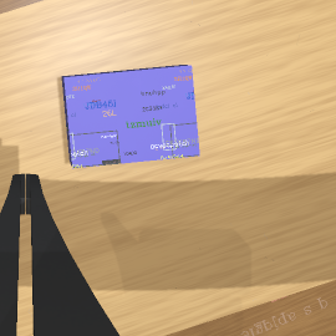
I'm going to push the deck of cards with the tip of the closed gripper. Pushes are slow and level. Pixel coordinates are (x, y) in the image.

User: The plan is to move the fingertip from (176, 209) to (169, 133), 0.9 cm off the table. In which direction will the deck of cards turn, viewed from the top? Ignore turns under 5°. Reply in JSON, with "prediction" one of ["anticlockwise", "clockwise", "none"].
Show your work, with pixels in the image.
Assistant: In the image, it goes mostly up.
The center of mass is at (128, 114).
The push's line passes right of the center of mass.
Pushing up, right of the center of mass, turns it counterclockwise.
Answer: {"prediction": "anticlockwise"}
